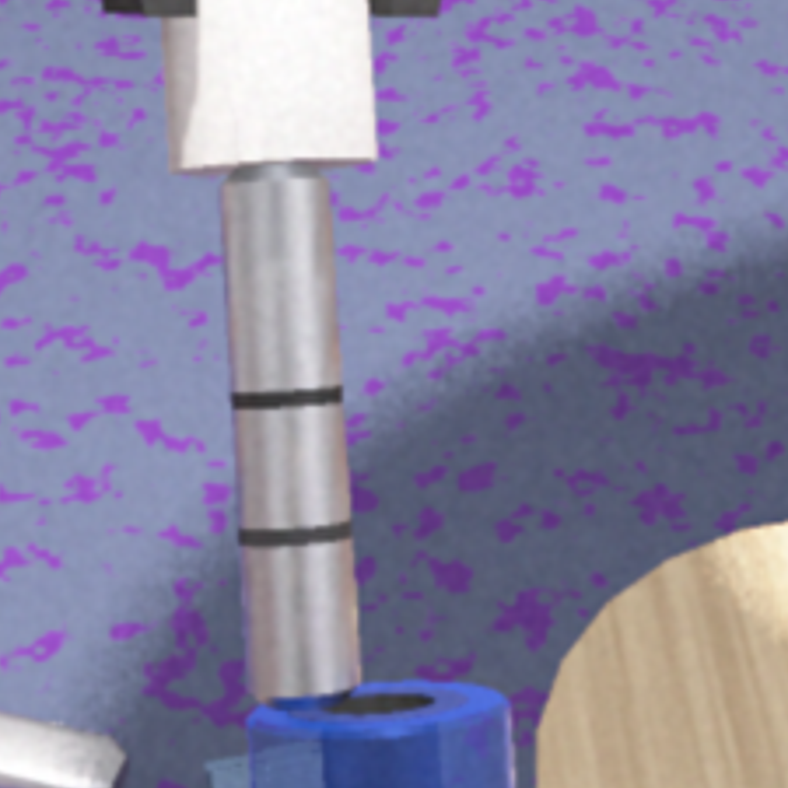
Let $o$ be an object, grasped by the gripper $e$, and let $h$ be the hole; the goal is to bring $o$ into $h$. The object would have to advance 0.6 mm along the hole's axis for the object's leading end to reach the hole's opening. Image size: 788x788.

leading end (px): x=305, y=703
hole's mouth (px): x=377, y=704
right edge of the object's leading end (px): x=344, y=700
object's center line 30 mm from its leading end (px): x=273, y=167
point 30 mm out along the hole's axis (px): x=344, y=174
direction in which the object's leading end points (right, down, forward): [0.06, 1.00, -0.07]
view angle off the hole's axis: 80°
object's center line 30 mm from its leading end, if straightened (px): x=273, y=167
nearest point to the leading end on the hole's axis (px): x=376, y=693

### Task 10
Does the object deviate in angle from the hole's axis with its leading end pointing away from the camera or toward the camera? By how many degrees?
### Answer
0°
